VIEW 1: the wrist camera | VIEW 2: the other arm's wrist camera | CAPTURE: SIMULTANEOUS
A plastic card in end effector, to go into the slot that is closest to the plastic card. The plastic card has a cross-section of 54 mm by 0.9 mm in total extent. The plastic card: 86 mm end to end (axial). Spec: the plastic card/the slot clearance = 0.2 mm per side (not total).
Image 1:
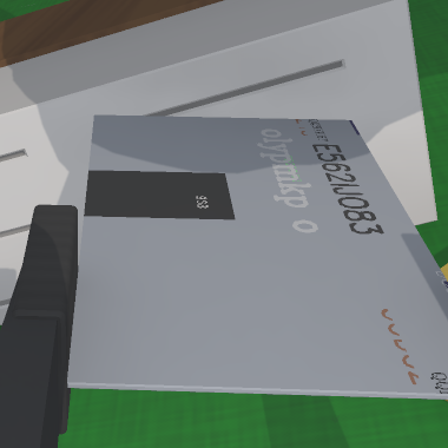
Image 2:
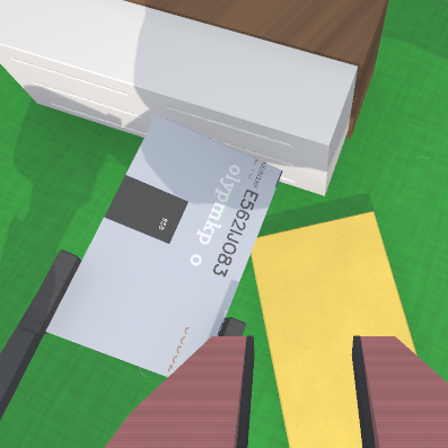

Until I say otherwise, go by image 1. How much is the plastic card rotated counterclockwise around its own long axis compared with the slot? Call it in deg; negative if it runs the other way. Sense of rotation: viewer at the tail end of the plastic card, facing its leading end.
-18

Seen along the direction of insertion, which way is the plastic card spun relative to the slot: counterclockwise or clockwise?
It's spun clockwise.

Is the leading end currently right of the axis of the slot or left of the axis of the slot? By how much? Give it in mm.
0.0 mm

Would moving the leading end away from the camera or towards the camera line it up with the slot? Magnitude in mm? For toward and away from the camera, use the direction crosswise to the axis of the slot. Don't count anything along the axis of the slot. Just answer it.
towards, 1.5 mm
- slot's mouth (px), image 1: (217,99)
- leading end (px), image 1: (222,119)
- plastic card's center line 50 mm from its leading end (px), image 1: (251,240)
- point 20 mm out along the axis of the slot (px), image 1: (226,136)
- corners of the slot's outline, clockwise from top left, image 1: (101,129), (337,62), (338,68), (103,134)
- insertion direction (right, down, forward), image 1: [0.04, -0.50, 0.87]
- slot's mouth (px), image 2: (227,125)
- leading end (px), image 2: (220,143)
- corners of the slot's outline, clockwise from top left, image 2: (167,106), (289,144), (289,145), (168,107)
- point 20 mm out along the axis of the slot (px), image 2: (207,169)
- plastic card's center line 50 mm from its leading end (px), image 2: (167,261)
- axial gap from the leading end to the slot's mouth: 7.4 mm
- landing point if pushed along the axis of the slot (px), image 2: (227,127)
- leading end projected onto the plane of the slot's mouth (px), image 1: (218,105)
